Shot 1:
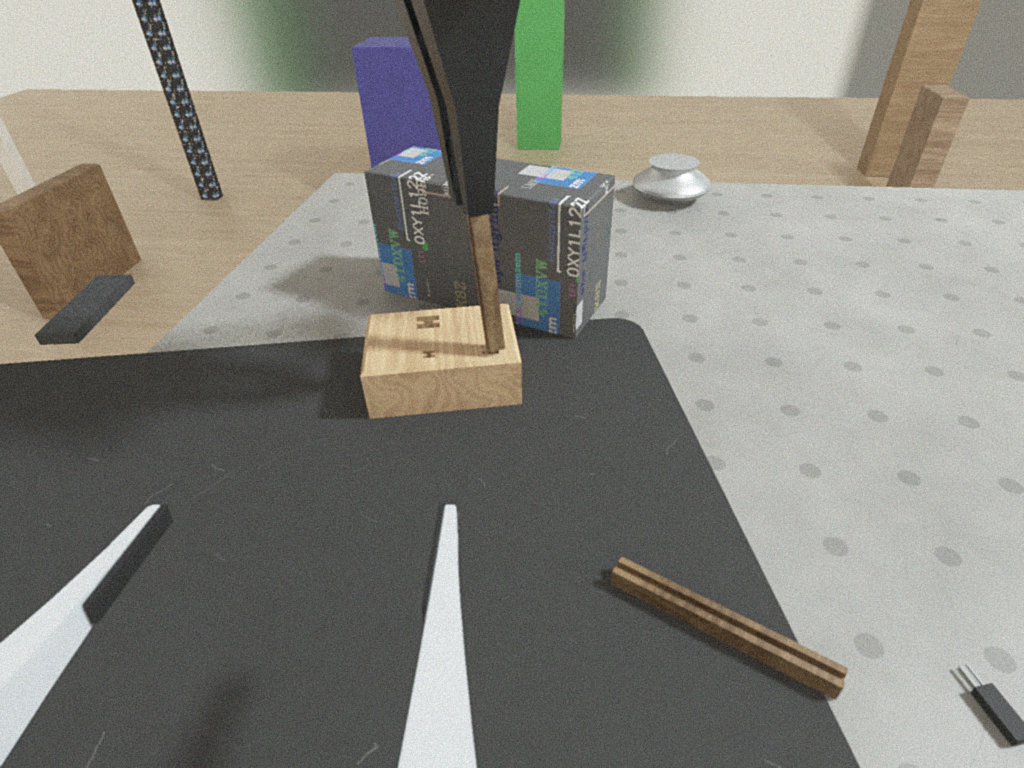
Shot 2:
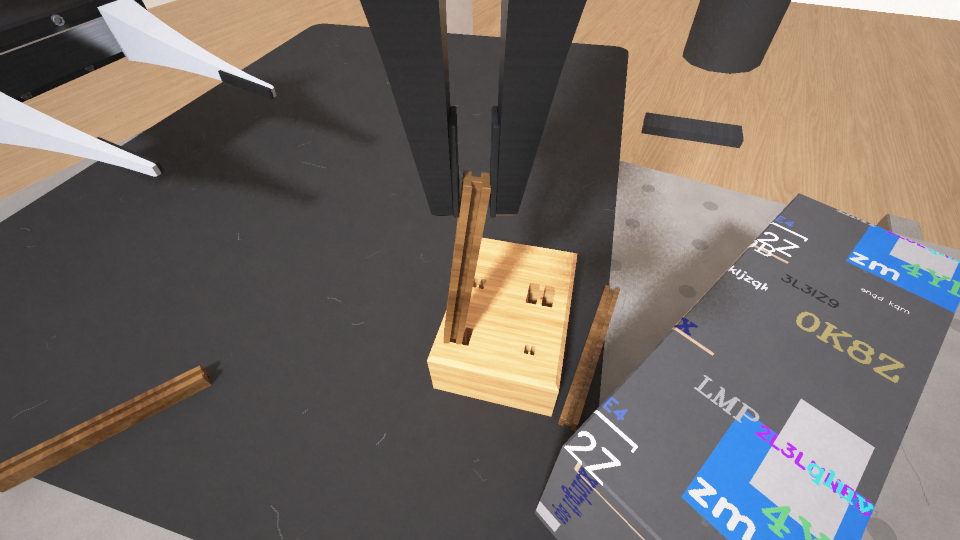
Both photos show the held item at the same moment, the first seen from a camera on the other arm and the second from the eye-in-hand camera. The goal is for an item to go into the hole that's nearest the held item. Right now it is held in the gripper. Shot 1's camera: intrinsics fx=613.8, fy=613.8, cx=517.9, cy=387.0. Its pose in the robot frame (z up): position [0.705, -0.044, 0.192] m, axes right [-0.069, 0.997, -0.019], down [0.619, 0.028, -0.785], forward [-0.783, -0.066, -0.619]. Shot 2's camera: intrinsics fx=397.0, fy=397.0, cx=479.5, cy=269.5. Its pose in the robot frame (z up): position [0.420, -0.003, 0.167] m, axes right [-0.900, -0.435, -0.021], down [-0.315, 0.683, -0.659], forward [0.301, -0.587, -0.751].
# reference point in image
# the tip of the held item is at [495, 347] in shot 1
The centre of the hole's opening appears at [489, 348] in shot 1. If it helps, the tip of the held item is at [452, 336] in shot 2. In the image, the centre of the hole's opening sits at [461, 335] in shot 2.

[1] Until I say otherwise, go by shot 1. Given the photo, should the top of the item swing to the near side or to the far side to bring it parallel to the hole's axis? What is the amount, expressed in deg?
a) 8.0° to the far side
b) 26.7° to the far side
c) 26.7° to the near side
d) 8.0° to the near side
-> d
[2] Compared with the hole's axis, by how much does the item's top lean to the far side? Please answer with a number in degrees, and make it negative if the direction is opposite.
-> +8.0
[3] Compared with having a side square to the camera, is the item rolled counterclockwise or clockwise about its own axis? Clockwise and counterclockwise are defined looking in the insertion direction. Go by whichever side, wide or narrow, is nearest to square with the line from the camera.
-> Counterclockwise
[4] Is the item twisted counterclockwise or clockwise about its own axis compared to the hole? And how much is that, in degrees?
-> Counterclockwise, 15.2°
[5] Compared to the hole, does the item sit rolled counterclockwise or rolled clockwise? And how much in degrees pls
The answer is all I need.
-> Counterclockwise, 15.2°
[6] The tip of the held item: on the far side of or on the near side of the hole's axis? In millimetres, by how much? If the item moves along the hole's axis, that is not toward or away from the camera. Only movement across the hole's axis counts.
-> Near side, 2.5 mm
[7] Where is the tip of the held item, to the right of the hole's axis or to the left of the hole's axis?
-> Right
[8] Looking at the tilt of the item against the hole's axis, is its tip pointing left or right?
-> Right
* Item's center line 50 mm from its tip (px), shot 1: [481, 243]
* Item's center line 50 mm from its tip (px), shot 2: [466, 248]
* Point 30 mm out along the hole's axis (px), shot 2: [456, 289]
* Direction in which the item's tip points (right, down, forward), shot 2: [-0.14, 0.67, 0.73]
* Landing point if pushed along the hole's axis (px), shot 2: [453, 339]
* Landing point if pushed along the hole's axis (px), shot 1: [495, 351]
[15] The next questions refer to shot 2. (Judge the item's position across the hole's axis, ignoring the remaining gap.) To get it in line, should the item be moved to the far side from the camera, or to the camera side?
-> To the far side from the camera, 1.4 mm.
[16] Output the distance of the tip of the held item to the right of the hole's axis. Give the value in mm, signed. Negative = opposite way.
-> -3.4
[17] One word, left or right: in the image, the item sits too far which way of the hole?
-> left
